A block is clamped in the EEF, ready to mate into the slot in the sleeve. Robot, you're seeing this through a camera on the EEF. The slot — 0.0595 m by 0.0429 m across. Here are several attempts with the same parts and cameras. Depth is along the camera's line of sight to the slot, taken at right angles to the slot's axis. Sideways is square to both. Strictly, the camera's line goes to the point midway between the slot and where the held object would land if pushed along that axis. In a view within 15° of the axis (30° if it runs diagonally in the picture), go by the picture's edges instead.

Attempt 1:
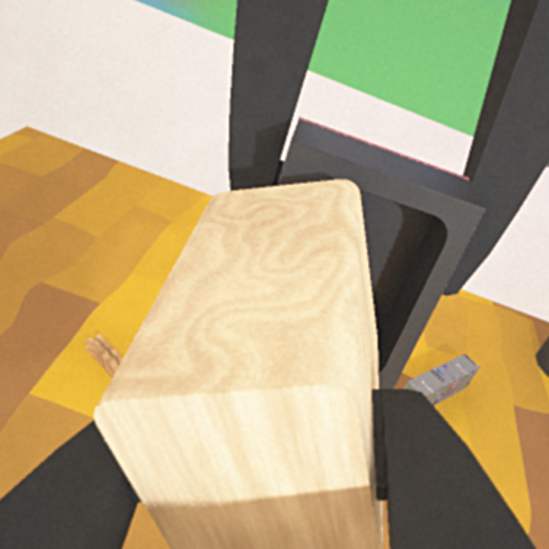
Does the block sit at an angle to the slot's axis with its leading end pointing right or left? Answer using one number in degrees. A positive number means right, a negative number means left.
1
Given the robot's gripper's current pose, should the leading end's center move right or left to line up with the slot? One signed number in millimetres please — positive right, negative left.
13
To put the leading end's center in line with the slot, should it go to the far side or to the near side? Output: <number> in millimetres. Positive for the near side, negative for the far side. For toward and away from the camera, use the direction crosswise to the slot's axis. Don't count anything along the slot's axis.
-7
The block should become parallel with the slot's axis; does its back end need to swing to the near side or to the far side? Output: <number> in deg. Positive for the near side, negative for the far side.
5
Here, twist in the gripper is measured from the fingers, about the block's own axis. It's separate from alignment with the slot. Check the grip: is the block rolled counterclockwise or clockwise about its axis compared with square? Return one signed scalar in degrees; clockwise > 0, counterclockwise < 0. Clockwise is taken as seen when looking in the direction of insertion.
-6
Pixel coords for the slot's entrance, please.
[346, 288]

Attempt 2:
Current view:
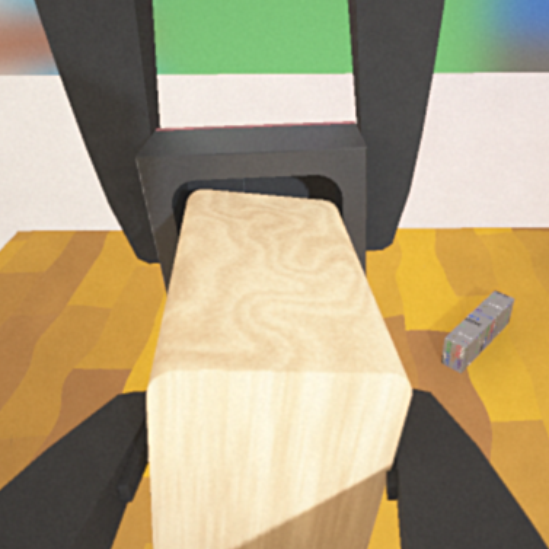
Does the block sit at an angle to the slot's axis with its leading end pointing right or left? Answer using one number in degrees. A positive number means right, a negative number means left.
-4
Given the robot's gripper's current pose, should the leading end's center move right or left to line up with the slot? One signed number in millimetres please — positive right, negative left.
2
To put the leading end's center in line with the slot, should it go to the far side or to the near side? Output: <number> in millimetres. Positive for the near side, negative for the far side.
2
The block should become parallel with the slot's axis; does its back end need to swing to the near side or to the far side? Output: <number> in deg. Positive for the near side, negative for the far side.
-1
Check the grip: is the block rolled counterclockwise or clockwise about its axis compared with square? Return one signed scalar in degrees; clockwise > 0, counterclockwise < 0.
10
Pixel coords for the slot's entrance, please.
[267, 282]

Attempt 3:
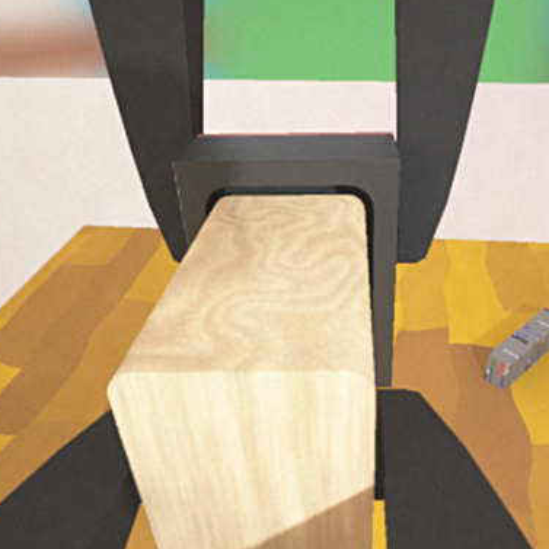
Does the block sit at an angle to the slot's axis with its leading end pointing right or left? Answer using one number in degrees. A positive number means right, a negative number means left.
0
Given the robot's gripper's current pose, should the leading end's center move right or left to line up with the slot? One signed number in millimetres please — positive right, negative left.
0
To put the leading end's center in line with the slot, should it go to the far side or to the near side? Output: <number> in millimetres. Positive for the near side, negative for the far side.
0
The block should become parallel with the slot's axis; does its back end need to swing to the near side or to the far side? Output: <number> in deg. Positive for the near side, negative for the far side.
0
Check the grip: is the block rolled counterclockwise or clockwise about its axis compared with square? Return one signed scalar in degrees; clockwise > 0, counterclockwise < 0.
0
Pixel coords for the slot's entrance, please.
[295, 289]

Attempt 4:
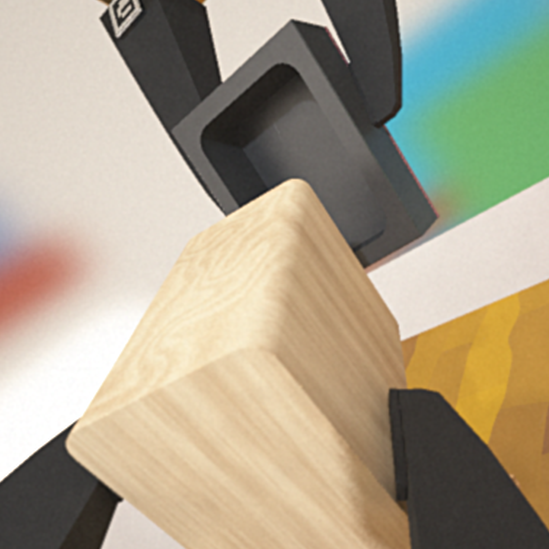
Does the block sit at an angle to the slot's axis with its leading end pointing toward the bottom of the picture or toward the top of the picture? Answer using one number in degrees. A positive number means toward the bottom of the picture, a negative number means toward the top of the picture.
-18
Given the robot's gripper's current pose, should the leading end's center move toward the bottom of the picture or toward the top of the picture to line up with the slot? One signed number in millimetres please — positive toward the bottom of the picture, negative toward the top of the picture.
-29
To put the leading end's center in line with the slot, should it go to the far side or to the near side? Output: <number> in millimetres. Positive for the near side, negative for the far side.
0
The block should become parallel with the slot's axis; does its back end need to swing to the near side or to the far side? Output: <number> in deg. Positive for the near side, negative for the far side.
-12
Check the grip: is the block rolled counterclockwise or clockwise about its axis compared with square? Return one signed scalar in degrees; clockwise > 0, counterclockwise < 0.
-30
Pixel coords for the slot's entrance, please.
[290, 181]

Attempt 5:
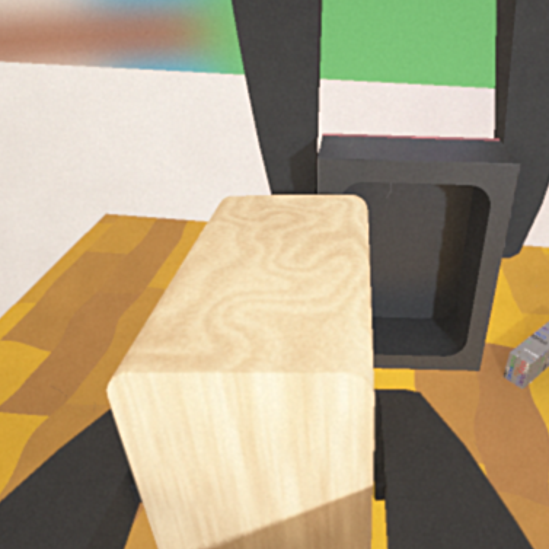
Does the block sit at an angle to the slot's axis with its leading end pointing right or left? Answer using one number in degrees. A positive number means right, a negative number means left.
0
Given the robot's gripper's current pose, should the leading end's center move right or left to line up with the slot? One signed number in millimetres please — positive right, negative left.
32
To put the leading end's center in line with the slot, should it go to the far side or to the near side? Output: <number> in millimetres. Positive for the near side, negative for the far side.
-5
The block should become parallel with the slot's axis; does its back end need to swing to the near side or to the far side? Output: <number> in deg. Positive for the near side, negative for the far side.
0
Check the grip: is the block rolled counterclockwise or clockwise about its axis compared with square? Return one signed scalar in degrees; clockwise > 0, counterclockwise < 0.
0
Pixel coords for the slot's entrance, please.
[408, 277]

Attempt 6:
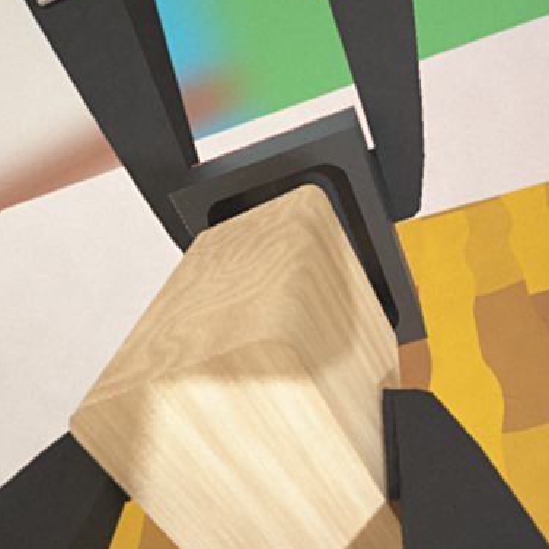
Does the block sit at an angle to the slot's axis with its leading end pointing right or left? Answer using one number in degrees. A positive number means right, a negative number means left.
1
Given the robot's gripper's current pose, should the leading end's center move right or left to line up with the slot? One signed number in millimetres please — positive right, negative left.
1
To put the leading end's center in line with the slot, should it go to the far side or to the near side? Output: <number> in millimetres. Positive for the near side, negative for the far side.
-1
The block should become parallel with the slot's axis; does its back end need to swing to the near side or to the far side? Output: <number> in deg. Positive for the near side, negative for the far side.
-2
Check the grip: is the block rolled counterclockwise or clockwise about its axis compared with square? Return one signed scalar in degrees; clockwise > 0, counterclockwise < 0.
-24
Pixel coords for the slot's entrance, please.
[308, 272]
